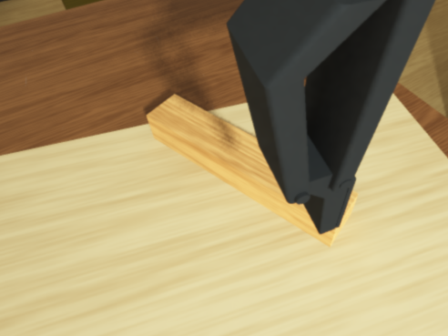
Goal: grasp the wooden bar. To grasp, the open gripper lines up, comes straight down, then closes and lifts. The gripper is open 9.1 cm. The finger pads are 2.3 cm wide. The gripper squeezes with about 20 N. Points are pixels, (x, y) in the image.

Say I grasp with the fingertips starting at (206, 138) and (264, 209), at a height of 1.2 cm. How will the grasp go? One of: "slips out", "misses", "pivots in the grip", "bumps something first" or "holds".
bumps something first
